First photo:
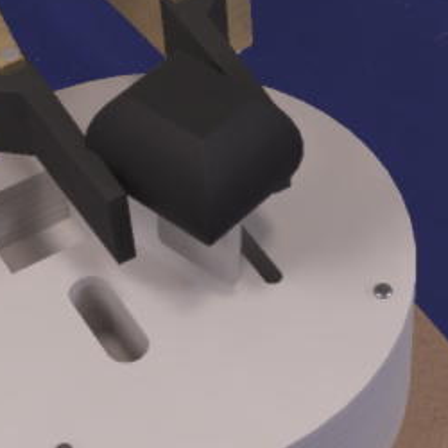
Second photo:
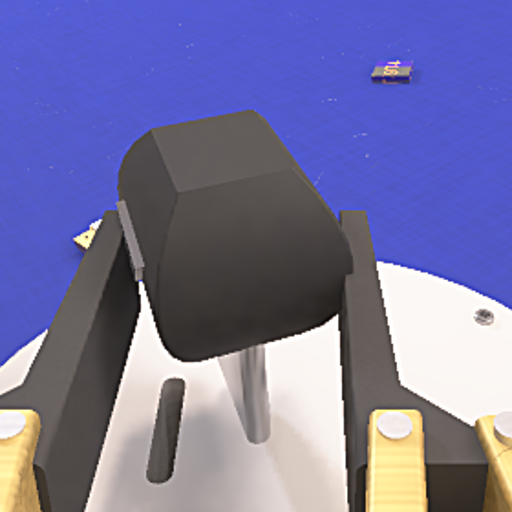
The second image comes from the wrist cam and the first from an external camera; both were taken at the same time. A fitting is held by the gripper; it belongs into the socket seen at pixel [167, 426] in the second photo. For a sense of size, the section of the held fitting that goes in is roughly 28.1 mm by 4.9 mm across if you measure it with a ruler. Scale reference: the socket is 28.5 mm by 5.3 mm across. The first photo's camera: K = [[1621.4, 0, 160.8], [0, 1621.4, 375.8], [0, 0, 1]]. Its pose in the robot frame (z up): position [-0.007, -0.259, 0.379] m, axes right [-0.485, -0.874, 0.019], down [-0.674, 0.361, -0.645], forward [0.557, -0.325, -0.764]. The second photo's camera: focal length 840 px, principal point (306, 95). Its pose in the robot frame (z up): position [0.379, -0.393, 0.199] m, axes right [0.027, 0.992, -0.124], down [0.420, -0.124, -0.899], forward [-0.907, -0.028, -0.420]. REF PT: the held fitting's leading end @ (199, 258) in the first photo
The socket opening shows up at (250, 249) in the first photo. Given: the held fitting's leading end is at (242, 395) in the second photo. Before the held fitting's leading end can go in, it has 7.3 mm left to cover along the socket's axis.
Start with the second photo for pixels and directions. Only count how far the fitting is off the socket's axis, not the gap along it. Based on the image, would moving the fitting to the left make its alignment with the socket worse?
No

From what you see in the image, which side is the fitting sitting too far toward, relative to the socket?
The right

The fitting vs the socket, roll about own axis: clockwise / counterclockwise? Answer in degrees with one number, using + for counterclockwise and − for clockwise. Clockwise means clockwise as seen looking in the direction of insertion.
18

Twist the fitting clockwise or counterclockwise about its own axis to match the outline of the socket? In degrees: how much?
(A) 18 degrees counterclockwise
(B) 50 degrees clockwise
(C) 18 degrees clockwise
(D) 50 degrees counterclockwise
C

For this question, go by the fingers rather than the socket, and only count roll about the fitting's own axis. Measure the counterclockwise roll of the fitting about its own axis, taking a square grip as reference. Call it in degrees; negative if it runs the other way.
20

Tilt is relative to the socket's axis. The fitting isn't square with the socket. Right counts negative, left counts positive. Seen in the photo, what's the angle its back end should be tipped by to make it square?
-2°

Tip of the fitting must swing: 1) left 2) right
1

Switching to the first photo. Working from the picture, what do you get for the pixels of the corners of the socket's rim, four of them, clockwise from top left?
(216, 221), (232, 213), (286, 278), (269, 286)

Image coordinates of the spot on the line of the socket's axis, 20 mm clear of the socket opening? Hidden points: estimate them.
(247, 198)

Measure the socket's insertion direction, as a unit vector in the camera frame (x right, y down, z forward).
[0.09, 0.60, 0.80]

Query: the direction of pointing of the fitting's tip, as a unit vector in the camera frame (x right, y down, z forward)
[0.05, 0.61, 0.79]

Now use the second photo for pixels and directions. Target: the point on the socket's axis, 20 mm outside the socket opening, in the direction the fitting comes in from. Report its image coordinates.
(160, 351)

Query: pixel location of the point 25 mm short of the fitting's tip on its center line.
(233, 297)

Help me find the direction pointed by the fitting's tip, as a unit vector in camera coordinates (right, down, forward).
[0.04, 0.91, 0.42]

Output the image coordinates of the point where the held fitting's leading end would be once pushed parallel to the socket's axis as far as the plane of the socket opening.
(244, 421)

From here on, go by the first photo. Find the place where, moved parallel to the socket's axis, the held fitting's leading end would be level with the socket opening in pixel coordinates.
(201, 276)
